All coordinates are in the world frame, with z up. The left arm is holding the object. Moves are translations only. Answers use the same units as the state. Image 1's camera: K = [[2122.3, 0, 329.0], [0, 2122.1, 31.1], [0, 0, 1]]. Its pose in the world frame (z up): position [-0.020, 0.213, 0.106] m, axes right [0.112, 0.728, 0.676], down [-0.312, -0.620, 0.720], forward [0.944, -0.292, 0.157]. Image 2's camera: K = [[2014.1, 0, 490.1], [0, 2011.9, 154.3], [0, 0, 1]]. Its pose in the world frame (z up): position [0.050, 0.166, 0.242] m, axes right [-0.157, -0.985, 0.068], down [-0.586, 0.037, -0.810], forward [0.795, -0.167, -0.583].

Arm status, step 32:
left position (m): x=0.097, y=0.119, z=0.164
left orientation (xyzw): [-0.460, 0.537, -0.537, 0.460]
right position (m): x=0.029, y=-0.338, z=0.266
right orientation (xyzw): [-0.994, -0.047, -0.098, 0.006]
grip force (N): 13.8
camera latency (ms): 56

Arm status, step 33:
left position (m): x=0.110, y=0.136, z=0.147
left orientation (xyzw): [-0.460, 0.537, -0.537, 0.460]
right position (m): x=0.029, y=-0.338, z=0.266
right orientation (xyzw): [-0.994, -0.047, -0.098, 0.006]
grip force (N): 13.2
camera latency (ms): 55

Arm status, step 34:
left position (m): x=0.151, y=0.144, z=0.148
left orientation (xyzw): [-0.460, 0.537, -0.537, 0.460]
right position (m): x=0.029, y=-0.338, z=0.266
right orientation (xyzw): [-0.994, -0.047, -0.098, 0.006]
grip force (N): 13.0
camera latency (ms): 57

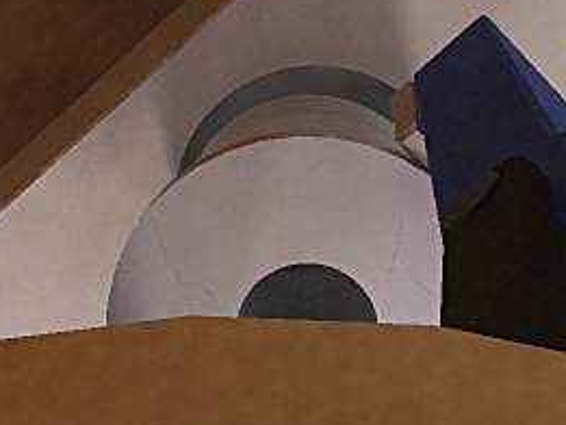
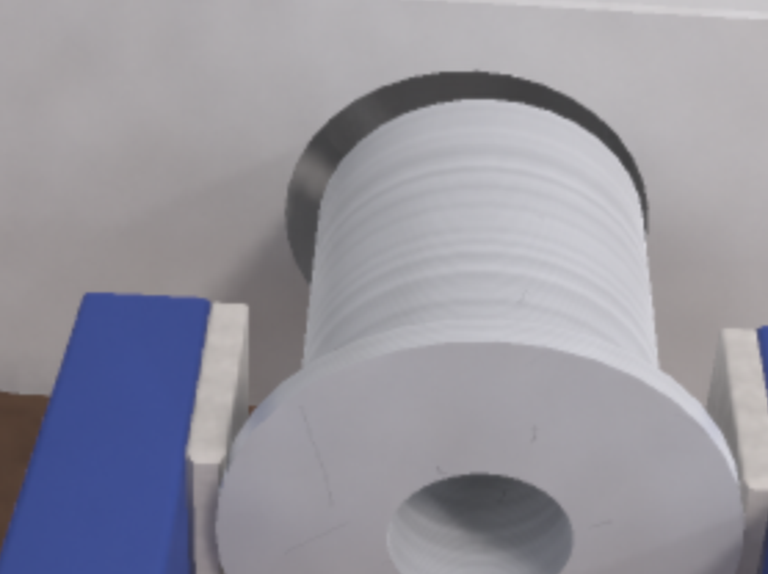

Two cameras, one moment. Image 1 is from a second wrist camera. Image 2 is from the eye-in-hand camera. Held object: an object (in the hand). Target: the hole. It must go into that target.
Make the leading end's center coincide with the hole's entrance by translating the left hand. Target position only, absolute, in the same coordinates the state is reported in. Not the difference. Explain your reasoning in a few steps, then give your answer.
Now at x=0.151, y=0.144, z=0.148
Move by x=0.002, y=0.001, z=0.000
x: 0.151 + 0.002 = 0.153
y: 0.144 + 0.001 = 0.145
z: 0.148 + 0.000 = 0.148
Answer: x=0.153, y=0.145, z=0.148
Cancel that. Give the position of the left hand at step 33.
x=0.110, y=0.136, z=0.147
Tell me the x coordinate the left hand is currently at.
0.151 m
